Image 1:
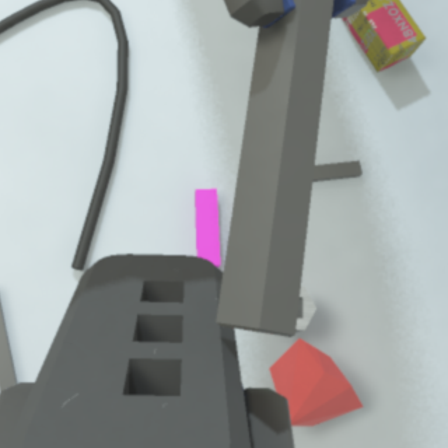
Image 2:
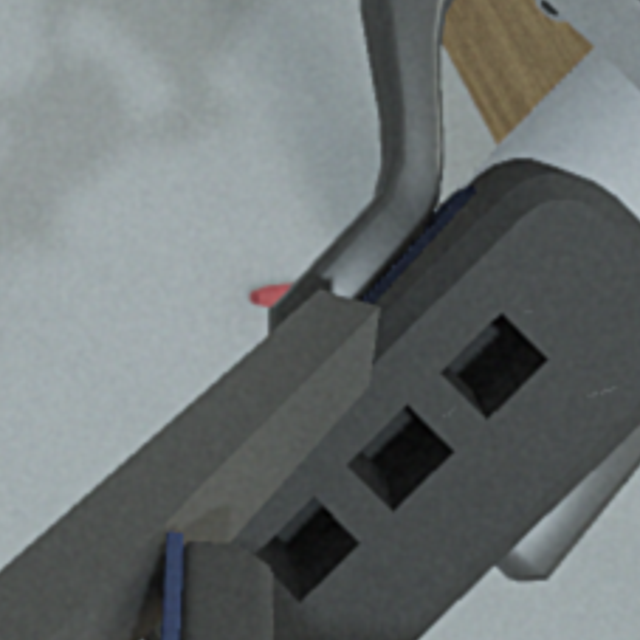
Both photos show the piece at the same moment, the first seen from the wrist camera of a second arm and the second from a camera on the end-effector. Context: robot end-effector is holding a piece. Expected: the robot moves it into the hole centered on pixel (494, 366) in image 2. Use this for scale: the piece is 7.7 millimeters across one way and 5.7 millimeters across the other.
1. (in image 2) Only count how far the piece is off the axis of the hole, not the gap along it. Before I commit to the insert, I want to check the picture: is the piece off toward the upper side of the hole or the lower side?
It's off toward the upper side in the picture.
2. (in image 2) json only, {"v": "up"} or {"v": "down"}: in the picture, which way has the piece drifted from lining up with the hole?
{"v": "up"}
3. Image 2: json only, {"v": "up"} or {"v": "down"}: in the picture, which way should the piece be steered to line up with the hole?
{"v": "down"}
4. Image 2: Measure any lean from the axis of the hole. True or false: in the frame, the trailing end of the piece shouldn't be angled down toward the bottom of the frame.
True
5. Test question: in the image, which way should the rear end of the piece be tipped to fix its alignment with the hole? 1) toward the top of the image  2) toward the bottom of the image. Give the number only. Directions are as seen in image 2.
1
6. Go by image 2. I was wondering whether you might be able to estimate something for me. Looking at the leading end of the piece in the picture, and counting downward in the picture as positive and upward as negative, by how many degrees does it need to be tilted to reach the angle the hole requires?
+11°
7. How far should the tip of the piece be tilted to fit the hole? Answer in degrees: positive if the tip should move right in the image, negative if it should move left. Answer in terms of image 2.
-23°
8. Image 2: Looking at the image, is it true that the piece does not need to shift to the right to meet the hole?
No
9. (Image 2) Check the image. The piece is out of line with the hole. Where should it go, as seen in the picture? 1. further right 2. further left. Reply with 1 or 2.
1
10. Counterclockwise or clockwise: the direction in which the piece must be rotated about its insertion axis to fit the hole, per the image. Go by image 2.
clockwise
